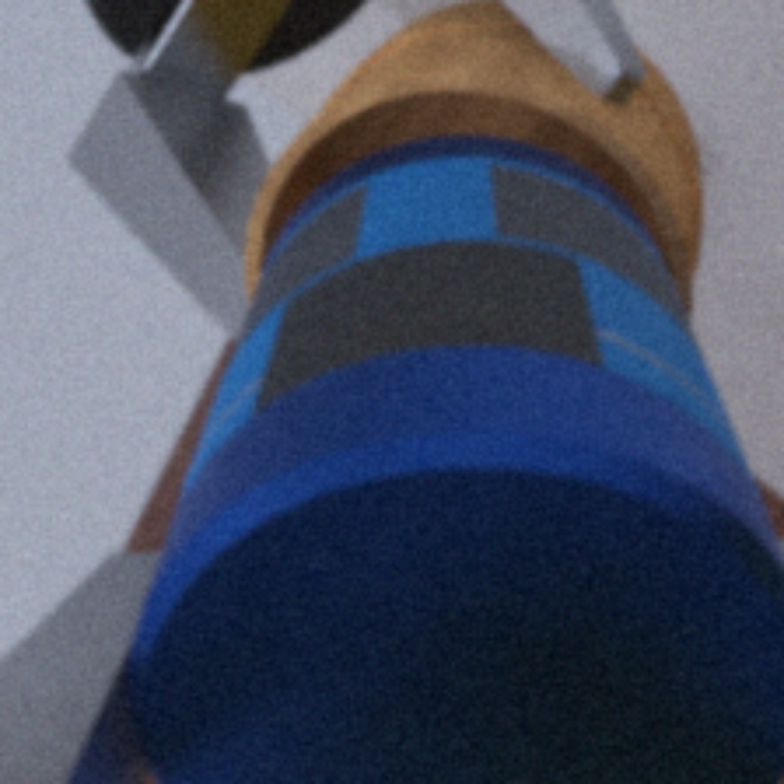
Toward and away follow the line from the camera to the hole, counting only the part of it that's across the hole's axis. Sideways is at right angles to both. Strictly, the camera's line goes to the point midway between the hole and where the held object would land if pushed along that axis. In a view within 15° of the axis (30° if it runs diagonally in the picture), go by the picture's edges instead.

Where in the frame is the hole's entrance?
(461, 296)
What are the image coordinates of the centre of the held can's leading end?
(464, 332)
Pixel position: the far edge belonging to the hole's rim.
(392, 459)
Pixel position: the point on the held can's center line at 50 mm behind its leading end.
(468, 518)
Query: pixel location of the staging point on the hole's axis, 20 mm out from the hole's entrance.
(436, 353)
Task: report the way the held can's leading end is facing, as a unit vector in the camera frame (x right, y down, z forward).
[0.01, -0.30, 0.95]
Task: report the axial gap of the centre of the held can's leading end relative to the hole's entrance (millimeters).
7.7 mm
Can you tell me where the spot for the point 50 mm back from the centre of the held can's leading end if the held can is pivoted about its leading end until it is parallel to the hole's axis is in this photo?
(388, 517)
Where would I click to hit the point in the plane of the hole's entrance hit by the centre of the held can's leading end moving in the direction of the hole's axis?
(473, 311)
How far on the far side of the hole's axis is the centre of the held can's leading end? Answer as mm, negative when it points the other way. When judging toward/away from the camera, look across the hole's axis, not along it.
1.6
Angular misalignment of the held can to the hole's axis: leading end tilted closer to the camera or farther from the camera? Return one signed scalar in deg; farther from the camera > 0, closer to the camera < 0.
4.3
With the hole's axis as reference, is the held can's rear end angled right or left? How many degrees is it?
Right, 9.7°
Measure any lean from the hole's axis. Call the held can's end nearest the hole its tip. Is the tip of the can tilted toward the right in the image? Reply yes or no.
no
